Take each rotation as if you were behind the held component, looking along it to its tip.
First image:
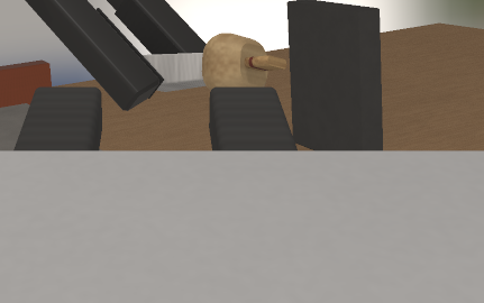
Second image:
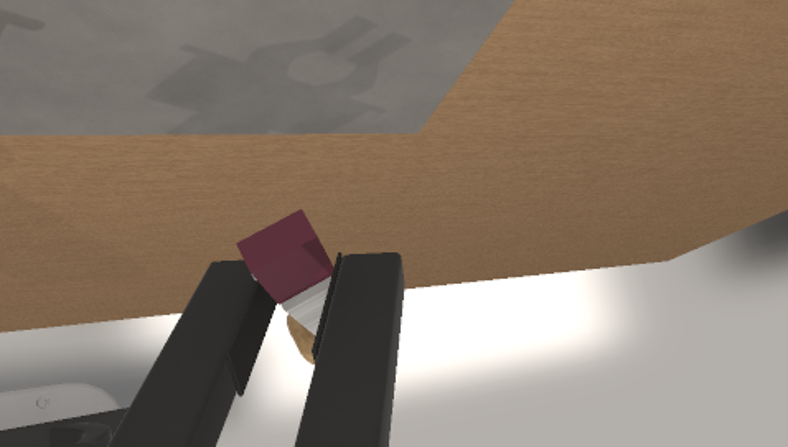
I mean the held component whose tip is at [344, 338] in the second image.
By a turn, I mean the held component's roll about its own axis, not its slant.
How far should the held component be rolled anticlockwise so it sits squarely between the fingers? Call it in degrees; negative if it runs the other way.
-29
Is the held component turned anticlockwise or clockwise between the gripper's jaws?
anticlockwise
